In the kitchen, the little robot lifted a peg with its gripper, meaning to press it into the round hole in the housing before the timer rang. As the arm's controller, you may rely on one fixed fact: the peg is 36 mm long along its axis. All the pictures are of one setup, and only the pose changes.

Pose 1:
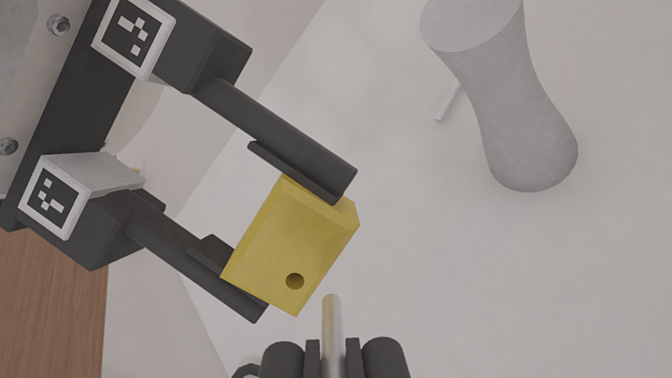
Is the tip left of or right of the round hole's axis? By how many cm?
0.90 cm right
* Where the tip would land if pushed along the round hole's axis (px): [330, 277]
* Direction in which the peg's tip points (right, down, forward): [-0.03, -0.24, 0.97]

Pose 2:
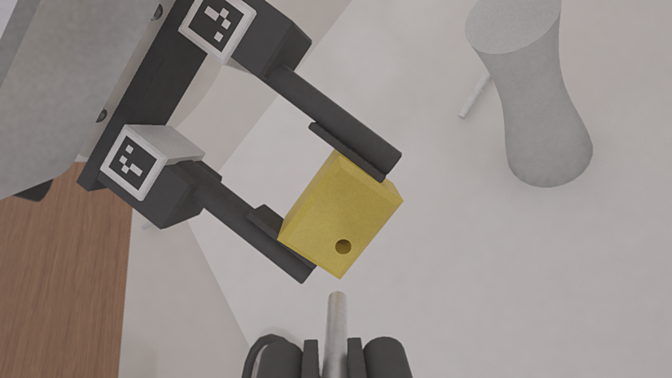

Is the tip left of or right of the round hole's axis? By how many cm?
0.21 cm left
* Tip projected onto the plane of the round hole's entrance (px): [336, 248]
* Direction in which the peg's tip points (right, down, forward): [0.02, -0.27, 0.96]

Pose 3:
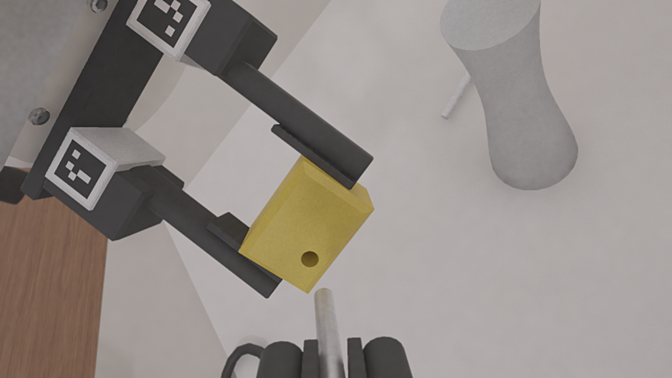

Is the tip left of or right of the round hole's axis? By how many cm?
0.36 cm right
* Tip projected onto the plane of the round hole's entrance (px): [323, 258]
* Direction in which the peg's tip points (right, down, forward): [-0.10, -0.33, 0.94]

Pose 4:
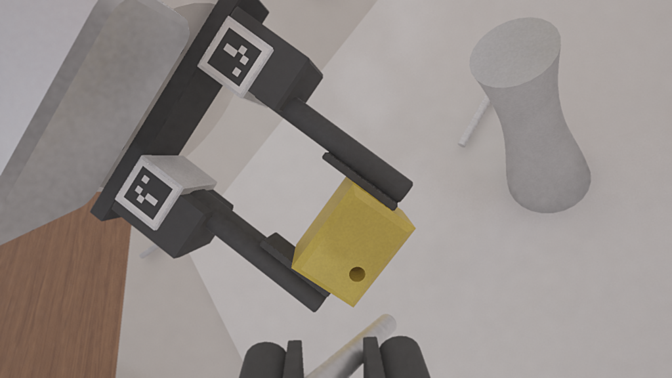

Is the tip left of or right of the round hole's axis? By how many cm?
0.44 cm right
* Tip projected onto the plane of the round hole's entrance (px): [371, 271]
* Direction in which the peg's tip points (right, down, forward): [0.45, 0.02, 0.89]

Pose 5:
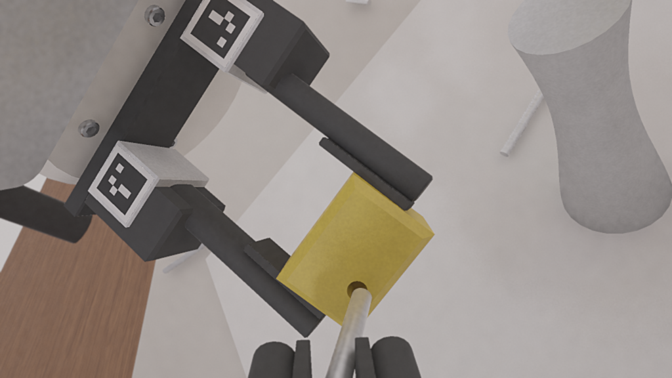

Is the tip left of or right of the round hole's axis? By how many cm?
0.11 cm right
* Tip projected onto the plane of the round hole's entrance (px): [362, 291]
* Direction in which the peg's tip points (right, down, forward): [0.23, -0.32, 0.92]

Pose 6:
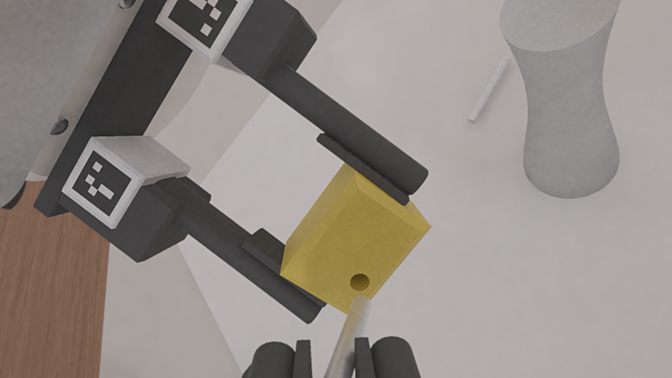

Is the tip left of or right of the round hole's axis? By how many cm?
0.05 cm left
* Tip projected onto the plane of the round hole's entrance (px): [358, 286]
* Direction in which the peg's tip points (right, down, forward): [0.23, -0.21, 0.95]

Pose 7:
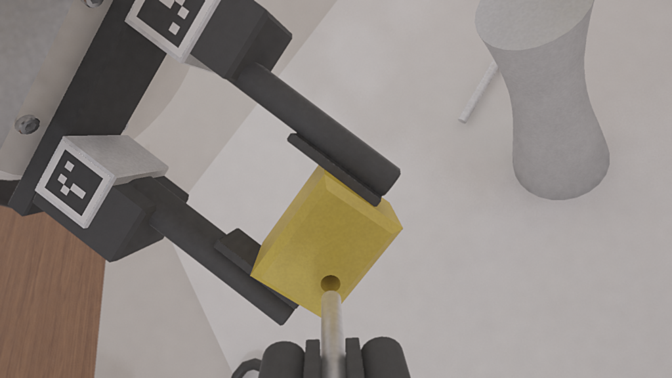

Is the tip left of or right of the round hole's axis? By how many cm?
0.00 cm
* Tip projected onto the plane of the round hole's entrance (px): [330, 284]
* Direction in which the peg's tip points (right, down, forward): [-0.03, -0.28, 0.96]

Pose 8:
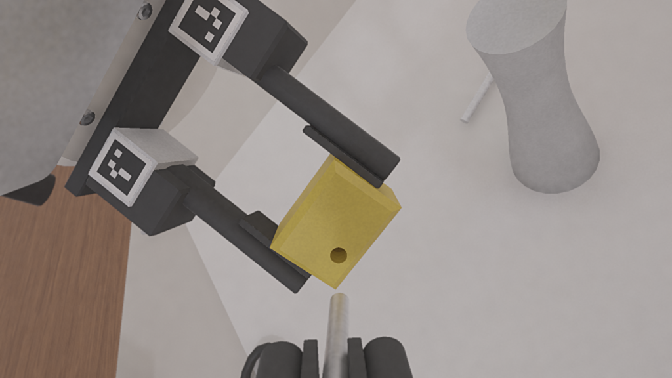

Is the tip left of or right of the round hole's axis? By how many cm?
0.01 cm right
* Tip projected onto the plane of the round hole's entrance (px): [338, 258]
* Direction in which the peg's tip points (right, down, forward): [0.04, -0.25, 0.97]
